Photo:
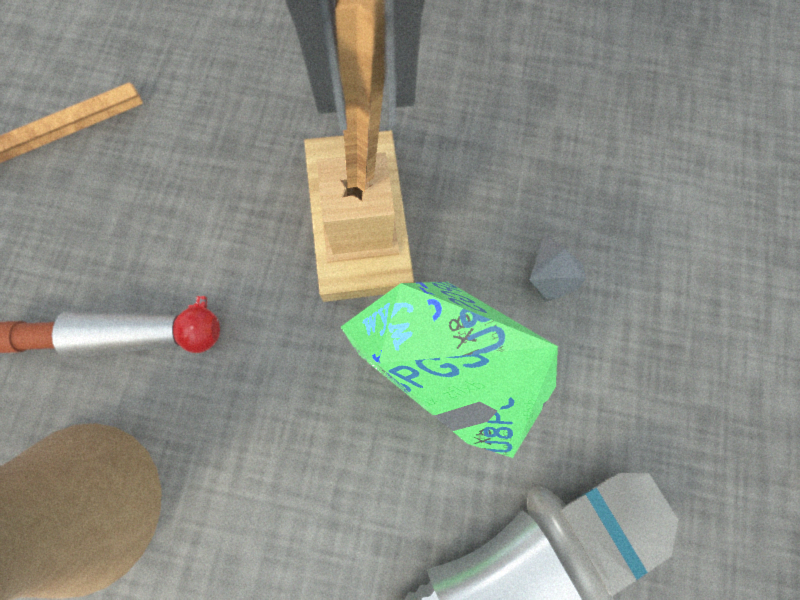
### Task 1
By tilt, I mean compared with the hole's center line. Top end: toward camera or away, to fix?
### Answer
away
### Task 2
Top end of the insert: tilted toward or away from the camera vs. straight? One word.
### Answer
toward
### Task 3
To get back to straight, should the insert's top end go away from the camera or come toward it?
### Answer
Away
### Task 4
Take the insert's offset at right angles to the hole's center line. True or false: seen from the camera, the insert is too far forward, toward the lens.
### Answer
False
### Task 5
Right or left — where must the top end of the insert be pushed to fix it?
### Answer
It must be pushed to the left.
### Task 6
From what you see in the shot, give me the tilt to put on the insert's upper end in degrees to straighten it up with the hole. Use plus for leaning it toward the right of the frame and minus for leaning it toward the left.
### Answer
-2°
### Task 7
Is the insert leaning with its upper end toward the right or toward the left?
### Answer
Its upper end is leaning toward the right.
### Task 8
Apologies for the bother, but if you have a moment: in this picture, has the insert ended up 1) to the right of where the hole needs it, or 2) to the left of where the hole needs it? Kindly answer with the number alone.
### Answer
1
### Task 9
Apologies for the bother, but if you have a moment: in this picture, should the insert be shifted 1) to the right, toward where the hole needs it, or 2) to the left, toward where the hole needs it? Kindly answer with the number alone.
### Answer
2
